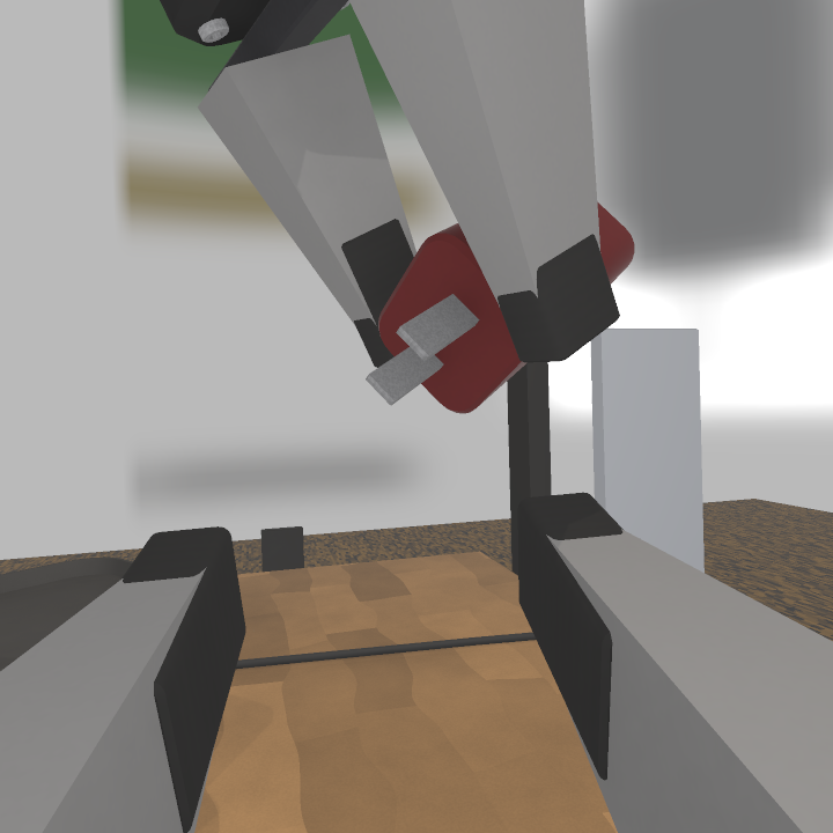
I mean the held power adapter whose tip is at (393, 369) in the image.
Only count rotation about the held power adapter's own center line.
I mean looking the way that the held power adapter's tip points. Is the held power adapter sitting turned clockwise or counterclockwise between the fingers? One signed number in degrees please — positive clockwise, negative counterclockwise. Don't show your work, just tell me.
31.5
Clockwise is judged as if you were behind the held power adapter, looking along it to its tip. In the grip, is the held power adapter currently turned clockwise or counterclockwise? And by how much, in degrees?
clockwise, 31.5°
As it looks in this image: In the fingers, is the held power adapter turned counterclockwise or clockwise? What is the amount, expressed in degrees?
counterclockwise, 31.5°
